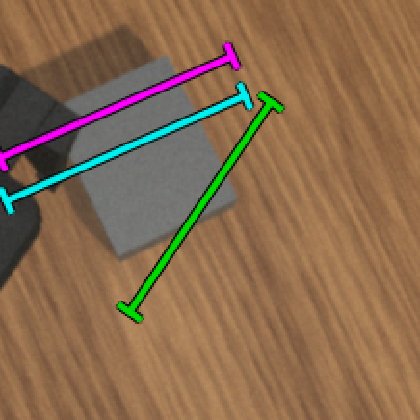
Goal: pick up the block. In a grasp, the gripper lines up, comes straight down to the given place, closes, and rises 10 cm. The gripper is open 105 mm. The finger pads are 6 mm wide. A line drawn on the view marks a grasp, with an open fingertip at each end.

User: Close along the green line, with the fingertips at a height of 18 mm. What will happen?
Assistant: It slips out as the fingers close.
